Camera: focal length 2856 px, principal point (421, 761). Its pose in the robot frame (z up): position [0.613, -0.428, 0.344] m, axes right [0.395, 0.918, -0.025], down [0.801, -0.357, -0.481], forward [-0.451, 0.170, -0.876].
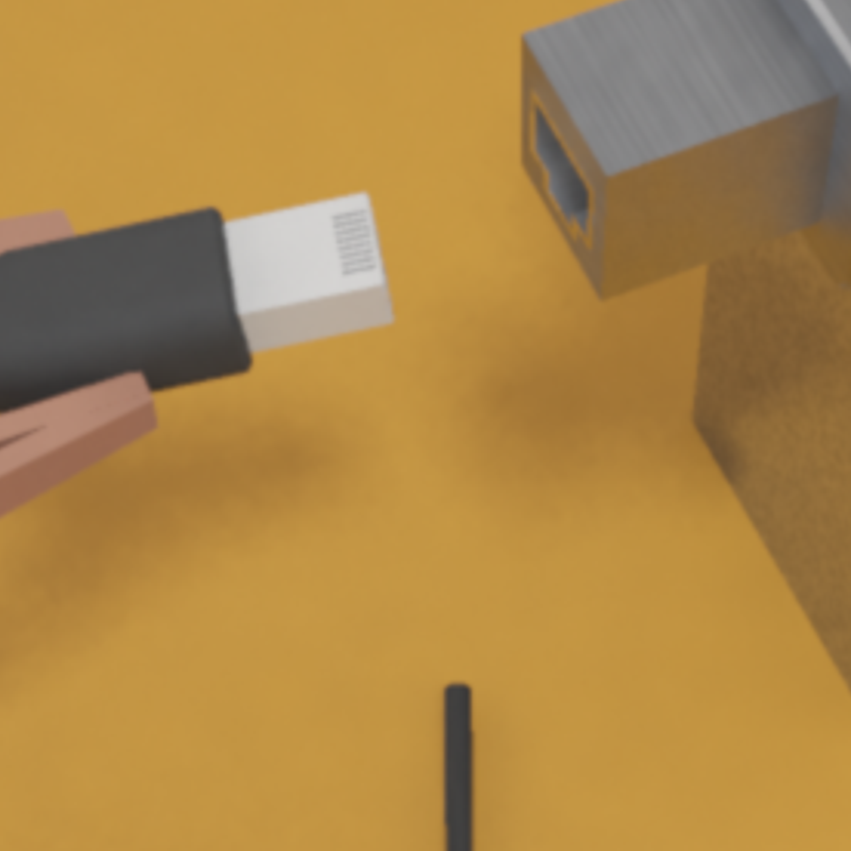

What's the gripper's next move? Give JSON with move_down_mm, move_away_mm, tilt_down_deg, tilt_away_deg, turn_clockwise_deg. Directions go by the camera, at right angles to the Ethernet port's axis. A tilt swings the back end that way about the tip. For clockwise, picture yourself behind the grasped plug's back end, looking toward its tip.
{"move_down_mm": -2.1, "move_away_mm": -21.7, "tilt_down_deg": 7, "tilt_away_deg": -14, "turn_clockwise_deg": 0}
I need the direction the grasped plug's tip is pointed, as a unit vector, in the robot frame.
[0.25, 0.96, 0.11]
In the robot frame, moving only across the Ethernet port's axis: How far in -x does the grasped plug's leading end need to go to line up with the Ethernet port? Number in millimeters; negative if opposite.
-11.4
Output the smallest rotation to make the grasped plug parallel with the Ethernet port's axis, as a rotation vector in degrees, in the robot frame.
[-7, 0, 14]
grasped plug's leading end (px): (380, 257)
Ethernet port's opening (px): (561, 169)
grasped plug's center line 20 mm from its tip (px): (187, 298)
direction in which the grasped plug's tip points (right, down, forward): [0.98, -0.20, -0.05]
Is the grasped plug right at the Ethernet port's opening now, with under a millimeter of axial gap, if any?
no
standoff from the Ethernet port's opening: 14.5 mm
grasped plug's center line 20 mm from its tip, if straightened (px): (196, 323)
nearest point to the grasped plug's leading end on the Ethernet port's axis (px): (420, 219)
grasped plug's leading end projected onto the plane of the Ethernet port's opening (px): (511, 211)
